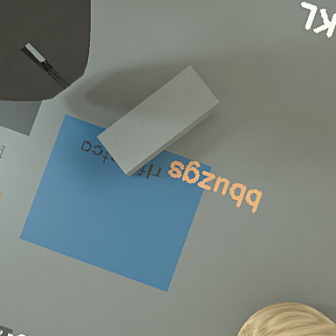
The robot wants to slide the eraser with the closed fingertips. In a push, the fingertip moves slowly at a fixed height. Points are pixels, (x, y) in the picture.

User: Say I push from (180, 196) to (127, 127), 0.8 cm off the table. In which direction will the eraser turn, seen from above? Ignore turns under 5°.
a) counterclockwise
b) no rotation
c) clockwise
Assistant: c
